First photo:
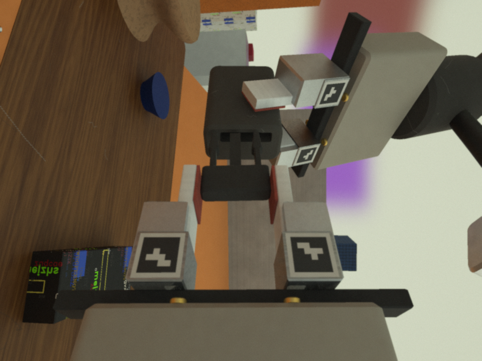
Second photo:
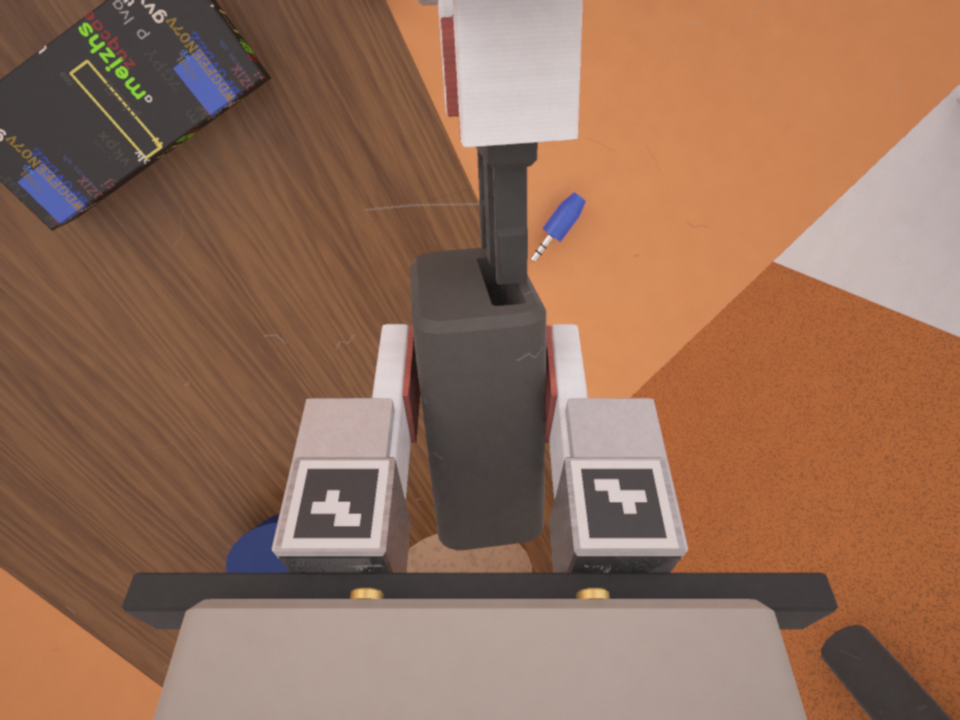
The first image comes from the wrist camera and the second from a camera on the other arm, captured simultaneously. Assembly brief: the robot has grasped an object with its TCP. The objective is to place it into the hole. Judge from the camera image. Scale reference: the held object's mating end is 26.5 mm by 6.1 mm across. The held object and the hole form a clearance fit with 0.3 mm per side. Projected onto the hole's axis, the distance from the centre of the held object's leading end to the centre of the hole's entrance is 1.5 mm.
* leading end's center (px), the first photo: (235, 136)
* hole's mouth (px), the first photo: (245, 137)
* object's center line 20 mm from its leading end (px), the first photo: (235, 165)
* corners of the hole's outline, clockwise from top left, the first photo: (219, 132), (272, 132), (271, 142), (220, 141)
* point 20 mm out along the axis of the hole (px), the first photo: (246, 165)
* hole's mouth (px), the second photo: (499, 278)
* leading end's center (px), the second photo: (502, 262)
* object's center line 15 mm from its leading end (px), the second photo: (500, 192)
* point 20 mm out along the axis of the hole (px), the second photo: (496, 181)
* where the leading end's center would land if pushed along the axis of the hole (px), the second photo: (502, 268)
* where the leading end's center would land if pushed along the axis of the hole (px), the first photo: (235, 134)
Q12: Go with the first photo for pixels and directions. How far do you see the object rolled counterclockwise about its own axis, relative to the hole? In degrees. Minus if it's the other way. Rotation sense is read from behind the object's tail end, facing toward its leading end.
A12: 1
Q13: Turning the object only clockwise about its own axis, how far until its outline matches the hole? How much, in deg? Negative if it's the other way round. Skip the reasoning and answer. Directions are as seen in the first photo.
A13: 1
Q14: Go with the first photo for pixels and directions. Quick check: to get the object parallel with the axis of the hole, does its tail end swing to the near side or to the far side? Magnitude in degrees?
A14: 0°
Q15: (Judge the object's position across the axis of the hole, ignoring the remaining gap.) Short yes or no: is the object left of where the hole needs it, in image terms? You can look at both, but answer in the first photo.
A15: Yes
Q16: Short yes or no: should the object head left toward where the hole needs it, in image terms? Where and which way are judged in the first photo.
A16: No
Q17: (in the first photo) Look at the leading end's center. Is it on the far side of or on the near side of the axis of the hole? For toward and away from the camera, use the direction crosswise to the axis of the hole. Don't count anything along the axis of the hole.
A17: near side
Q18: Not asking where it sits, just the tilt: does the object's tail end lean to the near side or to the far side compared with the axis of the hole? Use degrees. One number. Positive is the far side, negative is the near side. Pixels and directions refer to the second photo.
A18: 0
